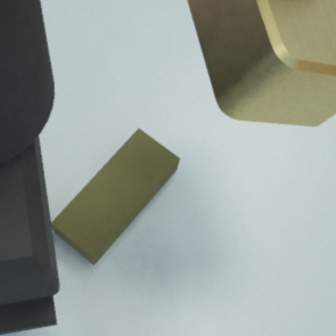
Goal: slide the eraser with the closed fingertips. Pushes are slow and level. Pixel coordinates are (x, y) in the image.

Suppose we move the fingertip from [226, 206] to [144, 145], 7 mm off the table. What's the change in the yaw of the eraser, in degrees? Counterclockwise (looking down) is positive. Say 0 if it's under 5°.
42
